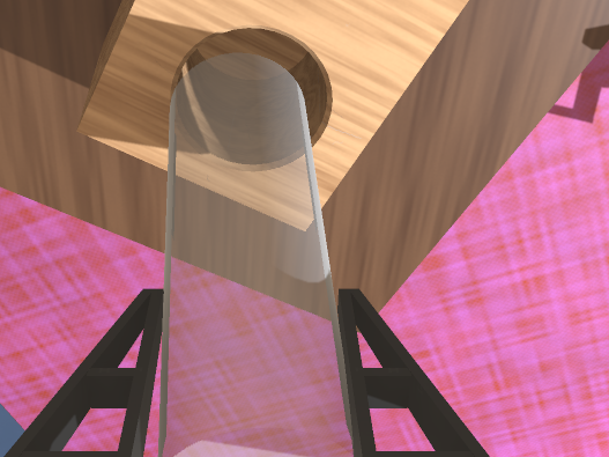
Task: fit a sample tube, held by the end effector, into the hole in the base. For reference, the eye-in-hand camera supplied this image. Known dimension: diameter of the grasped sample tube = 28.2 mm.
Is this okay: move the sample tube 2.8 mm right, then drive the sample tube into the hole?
No. Swing the sample tube's back end 3° left and 4° to the near side, pivoting on its tip. Then make that move, and slide it straight in.
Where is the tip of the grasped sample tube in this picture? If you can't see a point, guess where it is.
(237, 111)
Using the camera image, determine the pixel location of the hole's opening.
(251, 102)
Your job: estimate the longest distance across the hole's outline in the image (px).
151 px
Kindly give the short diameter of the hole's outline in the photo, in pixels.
136 px
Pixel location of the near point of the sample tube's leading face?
(239, 56)
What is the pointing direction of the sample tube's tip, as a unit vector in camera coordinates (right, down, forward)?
[-0.05, -0.73, 0.69]
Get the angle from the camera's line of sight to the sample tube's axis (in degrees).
34°
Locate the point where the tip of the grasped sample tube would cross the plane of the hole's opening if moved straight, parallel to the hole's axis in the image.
(237, 103)
